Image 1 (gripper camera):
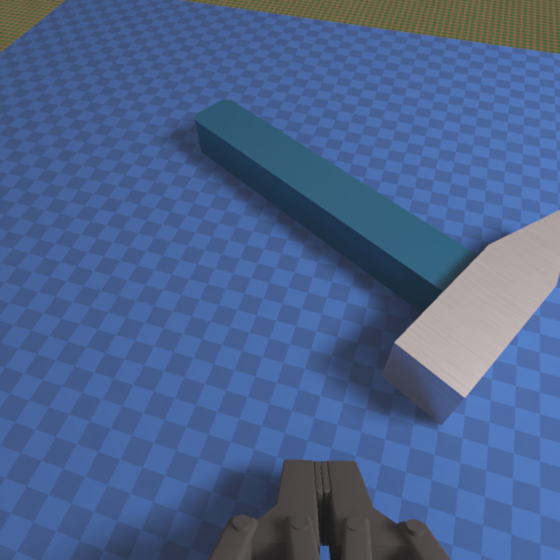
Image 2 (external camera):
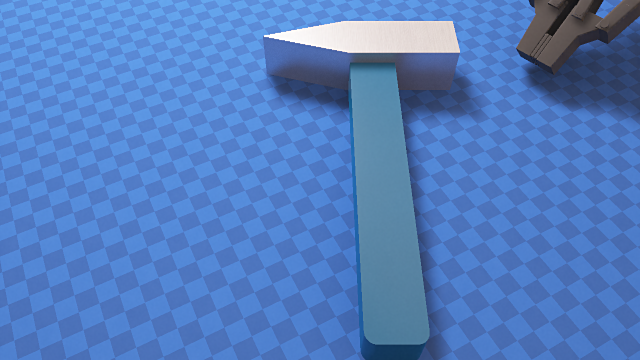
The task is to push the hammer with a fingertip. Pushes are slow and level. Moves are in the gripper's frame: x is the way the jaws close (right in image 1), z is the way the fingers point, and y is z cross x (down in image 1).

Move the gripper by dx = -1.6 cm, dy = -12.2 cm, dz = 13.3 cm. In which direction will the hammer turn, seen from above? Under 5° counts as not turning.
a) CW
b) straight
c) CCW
a

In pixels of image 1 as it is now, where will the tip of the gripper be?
(282, 135)

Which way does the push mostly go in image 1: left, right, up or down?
up

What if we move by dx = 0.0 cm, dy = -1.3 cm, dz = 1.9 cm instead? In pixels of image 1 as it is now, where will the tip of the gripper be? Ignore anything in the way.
(317, 420)

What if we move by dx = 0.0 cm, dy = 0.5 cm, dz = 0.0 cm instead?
(319, 500)
